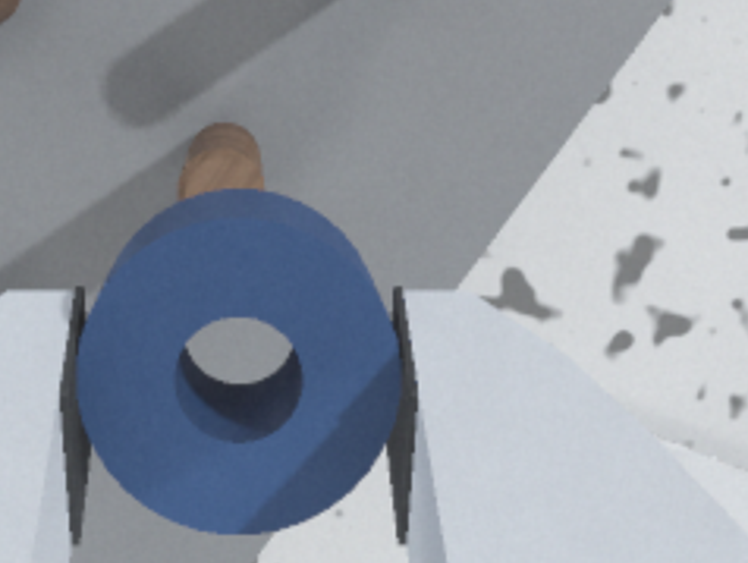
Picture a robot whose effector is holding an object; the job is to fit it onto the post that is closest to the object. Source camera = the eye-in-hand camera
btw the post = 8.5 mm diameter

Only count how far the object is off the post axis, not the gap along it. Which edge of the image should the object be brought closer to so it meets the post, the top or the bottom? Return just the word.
top
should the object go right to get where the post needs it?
no
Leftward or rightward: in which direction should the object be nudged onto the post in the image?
Leftward
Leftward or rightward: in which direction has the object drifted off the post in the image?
Rightward
